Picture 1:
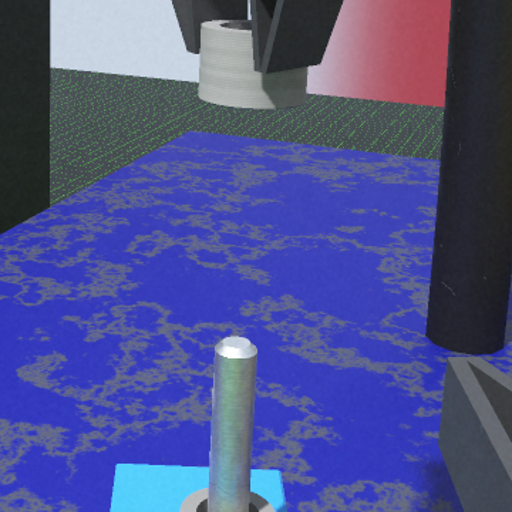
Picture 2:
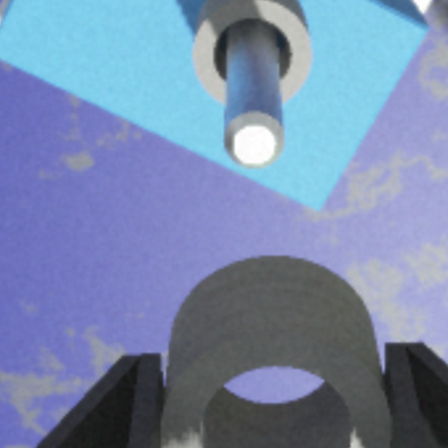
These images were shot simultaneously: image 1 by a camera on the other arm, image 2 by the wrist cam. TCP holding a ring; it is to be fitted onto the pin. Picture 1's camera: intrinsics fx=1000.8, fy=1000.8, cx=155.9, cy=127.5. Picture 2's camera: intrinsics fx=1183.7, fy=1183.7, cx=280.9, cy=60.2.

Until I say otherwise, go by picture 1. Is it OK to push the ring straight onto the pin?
Yes. It's lined up and straight, so slide it straight on.
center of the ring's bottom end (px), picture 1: (251, 99)
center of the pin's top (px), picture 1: (236, 342)
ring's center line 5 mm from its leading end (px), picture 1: (253, 73)
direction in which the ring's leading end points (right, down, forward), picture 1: [-0.03, 0.97, 0.22]
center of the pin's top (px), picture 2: (254, 145)
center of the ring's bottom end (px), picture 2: (272, 345)
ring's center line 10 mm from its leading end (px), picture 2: (275, 405)
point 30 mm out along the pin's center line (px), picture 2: (256, 245)
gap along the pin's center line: 50.9 mm
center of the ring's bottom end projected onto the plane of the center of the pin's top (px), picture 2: (264, 146)
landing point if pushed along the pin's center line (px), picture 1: (239, 345)
